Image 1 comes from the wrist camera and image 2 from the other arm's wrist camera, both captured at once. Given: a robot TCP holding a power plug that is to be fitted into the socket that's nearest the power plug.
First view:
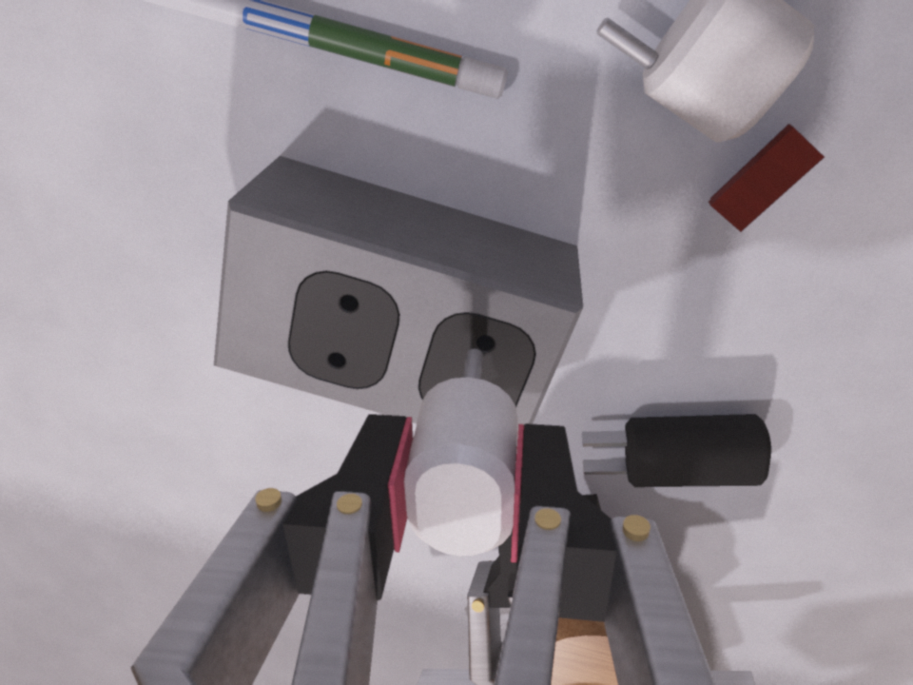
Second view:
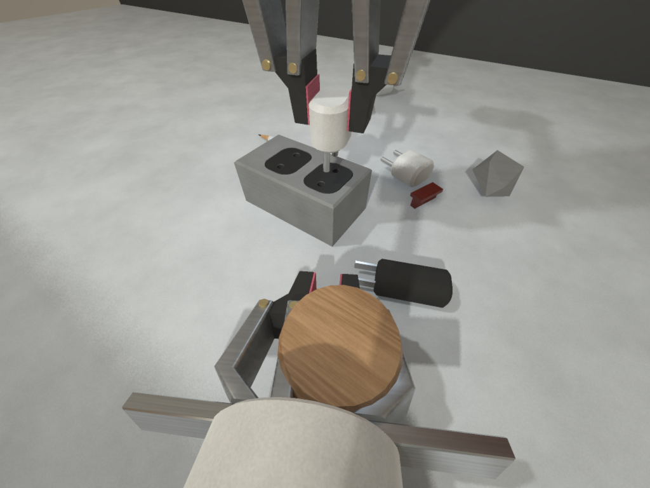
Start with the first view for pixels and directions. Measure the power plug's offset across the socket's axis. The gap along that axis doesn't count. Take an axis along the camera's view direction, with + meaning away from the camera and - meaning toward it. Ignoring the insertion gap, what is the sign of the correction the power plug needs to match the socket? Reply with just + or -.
+
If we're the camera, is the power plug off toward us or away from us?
toward us
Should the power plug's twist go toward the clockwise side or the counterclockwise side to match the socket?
clockwise
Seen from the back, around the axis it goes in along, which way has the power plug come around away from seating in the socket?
Counterclockwise
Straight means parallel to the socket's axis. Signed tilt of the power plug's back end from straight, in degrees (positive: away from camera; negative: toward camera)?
+2°
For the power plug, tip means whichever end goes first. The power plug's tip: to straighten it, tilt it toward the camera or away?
Away, by 2°.
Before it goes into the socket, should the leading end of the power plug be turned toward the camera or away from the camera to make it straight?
away
